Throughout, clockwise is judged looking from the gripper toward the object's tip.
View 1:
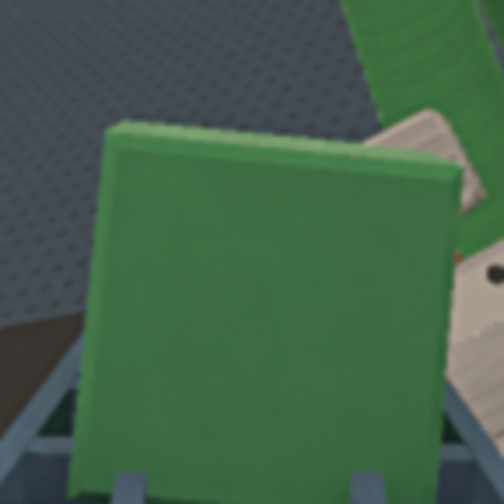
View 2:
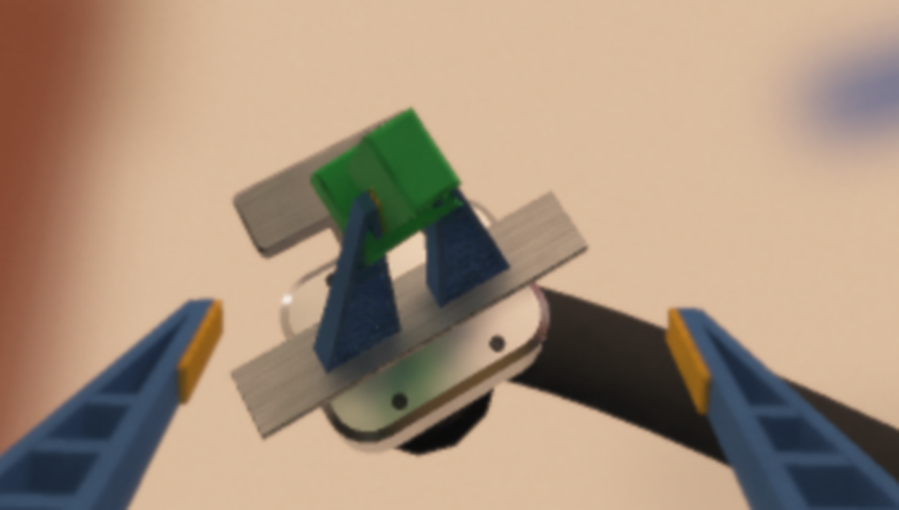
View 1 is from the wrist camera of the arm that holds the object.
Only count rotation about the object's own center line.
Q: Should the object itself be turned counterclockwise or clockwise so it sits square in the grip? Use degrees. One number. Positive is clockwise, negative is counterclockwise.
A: -5
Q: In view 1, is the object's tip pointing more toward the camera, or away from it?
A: away
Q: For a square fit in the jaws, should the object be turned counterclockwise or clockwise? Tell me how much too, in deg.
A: counterclockwise, 5 degrees
